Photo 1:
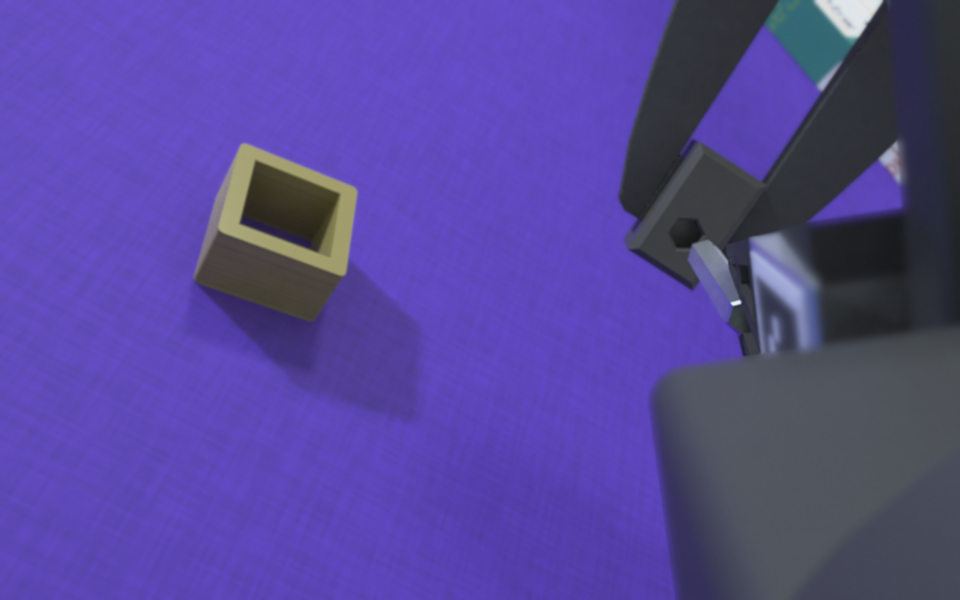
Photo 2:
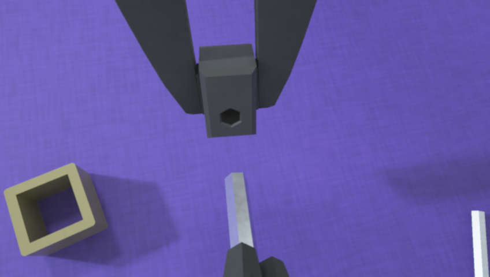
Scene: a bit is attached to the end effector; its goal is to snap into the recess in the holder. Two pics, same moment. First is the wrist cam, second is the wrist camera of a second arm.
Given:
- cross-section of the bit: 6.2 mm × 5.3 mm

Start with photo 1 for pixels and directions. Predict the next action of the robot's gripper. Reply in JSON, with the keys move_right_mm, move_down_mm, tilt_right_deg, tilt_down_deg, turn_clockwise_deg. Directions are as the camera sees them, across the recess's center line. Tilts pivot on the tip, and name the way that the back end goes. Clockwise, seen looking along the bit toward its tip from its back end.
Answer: {"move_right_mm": 0.1, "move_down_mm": 0.1, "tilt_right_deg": 0, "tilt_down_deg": -2, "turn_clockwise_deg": 20}
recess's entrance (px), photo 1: (686, 234)
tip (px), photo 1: (703, 255)
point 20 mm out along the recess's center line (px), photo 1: (699, 250)
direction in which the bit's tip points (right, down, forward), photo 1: [0.08, -0.26, 0.96]
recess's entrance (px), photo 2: (230, 117)
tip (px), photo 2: (235, 177)
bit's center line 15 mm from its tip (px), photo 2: (241, 226)
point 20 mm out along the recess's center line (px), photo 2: (234, 162)
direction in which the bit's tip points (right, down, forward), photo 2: [-0.11, -0.70, 0.71]
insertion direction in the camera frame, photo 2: [-0.09, -0.67, 0.73]
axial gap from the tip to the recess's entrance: 0.026 m
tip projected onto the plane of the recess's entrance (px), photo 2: (230, 118)
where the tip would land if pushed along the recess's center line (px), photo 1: (685, 234)

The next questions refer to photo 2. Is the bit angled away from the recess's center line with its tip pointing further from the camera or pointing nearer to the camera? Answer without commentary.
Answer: nearer

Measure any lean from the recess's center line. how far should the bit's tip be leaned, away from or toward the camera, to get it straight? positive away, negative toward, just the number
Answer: +2°
